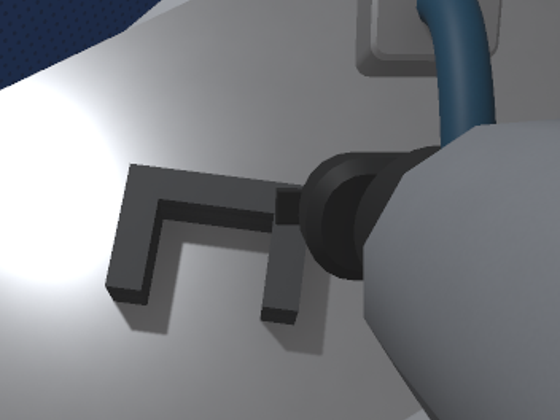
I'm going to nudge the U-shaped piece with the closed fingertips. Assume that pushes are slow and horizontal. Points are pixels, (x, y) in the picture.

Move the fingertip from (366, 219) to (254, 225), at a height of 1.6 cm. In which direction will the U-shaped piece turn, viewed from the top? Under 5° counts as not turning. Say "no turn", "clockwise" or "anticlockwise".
no turn
